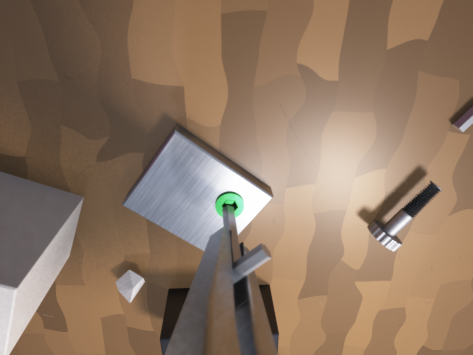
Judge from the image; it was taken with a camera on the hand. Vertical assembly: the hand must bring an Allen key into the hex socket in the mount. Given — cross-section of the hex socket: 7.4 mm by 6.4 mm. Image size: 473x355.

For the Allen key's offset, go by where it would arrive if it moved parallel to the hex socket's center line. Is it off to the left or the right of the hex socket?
left
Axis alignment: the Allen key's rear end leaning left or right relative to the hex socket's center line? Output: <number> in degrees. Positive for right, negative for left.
2.1
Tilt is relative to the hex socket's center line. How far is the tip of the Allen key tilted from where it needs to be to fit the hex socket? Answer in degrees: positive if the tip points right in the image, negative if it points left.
-2.1°
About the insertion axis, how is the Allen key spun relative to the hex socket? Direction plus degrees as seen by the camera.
CW 12.7°
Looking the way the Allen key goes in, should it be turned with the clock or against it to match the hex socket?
Against it
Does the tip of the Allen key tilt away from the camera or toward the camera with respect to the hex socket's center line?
Toward
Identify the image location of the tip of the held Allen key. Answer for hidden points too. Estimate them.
(228, 210)
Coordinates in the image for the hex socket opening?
(229, 206)
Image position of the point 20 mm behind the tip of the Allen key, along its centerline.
(231, 234)
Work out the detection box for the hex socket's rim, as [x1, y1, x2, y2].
[223, 200, 236, 212]
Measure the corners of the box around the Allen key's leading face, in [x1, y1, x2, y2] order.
[223, 205, 233, 214]
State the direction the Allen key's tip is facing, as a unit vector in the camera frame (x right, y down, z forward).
[-0.08, -0.46, 0.88]
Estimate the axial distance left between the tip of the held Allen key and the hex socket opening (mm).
1.6
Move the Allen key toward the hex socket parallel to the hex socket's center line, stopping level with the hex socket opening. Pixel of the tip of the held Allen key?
(228, 208)
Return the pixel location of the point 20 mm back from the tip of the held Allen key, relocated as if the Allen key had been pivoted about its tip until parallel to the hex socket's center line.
(229, 233)
